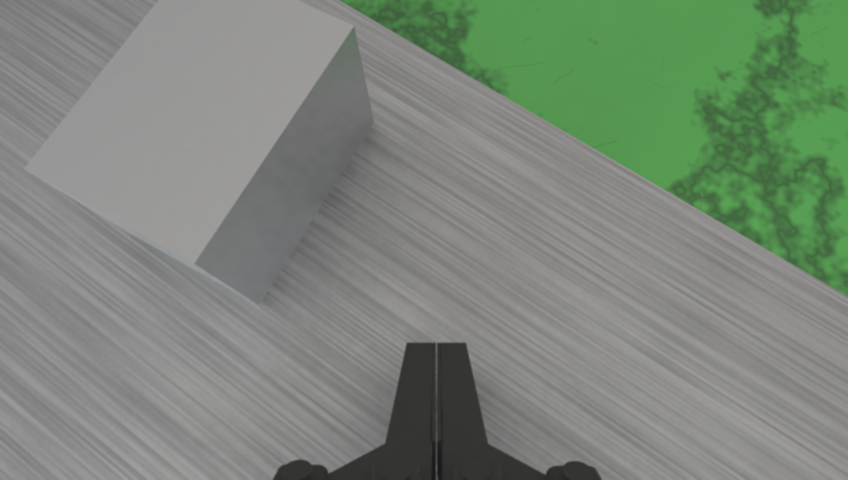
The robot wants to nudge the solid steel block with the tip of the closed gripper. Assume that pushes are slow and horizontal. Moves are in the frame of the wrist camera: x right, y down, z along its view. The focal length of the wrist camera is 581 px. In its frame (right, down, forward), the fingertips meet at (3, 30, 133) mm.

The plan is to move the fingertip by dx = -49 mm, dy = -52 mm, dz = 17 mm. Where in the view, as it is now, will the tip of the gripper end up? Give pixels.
(247, 156)

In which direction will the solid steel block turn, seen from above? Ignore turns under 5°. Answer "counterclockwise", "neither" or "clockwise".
neither
